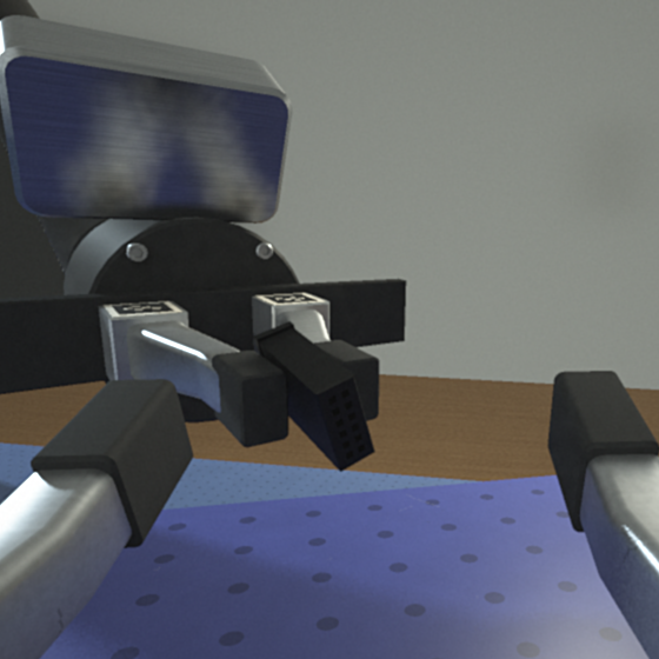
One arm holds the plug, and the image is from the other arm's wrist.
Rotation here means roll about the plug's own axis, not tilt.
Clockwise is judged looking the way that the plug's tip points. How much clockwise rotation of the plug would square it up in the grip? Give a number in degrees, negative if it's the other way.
-18
